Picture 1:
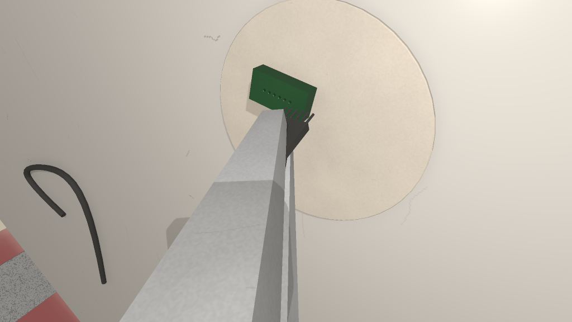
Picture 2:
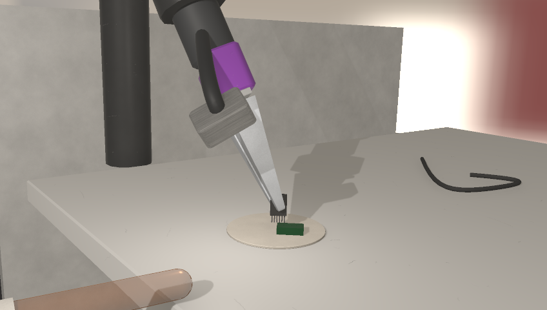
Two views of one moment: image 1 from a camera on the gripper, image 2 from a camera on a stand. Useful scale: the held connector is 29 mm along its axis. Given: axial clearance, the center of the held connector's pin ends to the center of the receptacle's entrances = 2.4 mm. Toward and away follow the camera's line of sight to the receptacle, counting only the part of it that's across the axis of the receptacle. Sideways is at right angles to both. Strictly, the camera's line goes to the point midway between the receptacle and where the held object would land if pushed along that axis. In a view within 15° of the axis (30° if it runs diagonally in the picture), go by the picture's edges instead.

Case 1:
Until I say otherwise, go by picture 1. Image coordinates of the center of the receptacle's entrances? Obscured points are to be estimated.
x=276, y=96
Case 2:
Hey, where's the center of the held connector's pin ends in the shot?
x=299, y=110
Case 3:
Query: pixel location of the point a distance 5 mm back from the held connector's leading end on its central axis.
x=293, y=118
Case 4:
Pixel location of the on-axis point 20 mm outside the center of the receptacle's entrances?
x=248, y=112
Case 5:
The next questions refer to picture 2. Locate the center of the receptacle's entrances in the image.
x=290, y=225
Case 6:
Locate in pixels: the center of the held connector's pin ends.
x=278, y=222
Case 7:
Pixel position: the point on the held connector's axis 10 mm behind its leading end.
x=278, y=212
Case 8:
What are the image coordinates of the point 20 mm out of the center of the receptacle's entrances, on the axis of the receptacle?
x=291, y=206
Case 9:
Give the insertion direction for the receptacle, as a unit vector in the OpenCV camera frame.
[-0.03, 0.98, 0.21]
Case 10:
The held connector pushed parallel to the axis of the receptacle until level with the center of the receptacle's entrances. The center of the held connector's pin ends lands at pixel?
x=278, y=224
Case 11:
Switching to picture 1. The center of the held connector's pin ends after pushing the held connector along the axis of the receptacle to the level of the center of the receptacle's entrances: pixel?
x=302, y=108
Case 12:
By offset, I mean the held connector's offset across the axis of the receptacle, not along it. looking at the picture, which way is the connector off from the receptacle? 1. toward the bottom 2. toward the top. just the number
1
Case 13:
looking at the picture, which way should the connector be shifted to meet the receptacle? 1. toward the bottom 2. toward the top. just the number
2
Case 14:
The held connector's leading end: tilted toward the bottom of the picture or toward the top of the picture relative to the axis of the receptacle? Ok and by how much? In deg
Up, 12°
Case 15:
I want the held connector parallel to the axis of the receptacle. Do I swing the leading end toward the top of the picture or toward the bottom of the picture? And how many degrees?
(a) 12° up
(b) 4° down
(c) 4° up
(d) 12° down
d
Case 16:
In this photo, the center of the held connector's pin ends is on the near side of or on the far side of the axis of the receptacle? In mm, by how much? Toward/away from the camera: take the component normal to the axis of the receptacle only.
Near side, 7.4 mm
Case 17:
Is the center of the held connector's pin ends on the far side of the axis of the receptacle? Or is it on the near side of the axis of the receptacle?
Near side
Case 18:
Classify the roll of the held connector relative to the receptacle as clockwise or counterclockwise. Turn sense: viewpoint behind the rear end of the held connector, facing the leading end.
Counterclockwise
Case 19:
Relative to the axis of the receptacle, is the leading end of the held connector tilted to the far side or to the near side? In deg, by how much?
Near side, 14°
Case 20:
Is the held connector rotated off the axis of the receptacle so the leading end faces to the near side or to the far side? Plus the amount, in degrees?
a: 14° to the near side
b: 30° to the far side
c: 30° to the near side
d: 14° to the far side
a
